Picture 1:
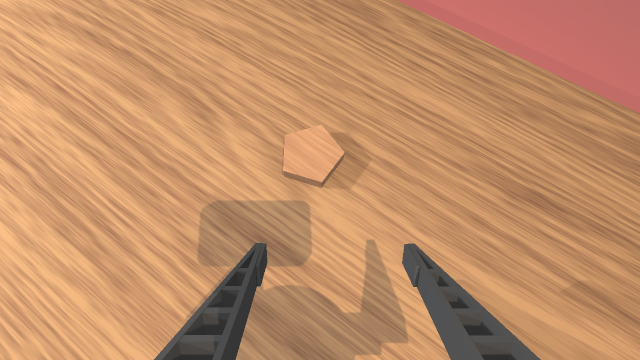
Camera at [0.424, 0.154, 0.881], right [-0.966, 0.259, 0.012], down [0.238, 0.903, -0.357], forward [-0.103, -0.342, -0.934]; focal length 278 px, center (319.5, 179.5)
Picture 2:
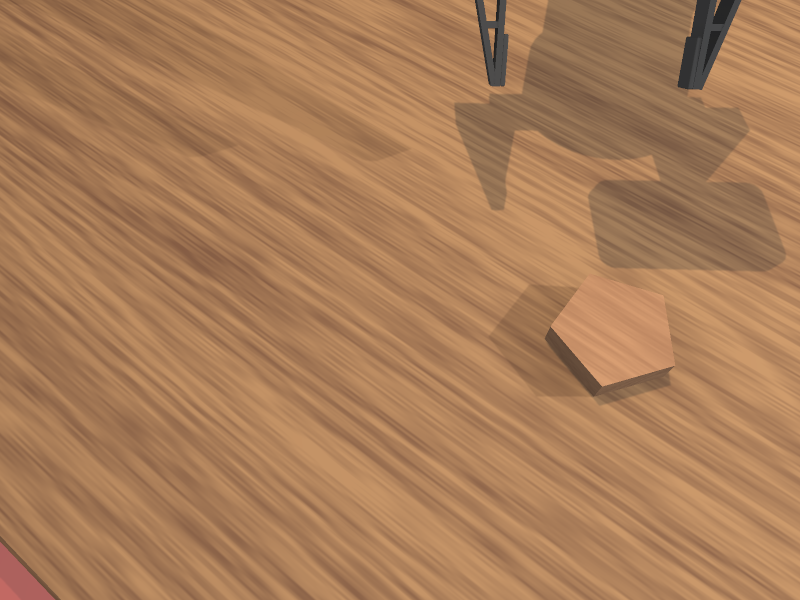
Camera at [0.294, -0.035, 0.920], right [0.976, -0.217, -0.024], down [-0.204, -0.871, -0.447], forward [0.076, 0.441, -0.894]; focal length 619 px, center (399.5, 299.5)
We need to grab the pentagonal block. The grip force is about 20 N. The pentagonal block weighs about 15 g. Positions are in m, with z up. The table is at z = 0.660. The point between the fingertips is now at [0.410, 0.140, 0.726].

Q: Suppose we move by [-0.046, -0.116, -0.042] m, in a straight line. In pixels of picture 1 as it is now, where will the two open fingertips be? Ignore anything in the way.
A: [302, 107] and [390, 108]

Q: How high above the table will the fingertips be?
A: 0.024 m

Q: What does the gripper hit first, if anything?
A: Nothing

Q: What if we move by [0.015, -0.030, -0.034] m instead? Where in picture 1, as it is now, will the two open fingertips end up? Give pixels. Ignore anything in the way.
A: [244, 221] and [352, 222]

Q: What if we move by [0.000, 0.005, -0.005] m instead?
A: [270, 262] and [403, 262]

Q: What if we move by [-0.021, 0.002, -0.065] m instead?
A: [308, 257] and [404, 258]

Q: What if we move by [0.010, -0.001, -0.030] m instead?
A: [259, 260] and [374, 261]

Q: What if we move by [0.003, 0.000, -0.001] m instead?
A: [261, 254] and [397, 254]

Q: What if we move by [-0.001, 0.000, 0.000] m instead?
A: [269, 252] and [405, 252]

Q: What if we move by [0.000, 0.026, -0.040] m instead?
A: [285, 299] and [399, 300]

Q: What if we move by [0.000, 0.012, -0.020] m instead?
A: [276, 276] and [400, 276]
